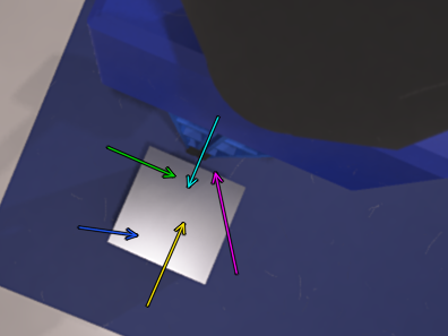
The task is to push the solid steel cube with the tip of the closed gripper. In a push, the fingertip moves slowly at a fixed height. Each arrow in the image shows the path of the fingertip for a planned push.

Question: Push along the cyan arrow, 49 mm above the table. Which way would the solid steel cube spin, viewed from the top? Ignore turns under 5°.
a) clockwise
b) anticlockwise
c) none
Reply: c

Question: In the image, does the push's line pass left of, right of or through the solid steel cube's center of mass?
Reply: Through it

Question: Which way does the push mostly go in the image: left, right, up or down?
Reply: down
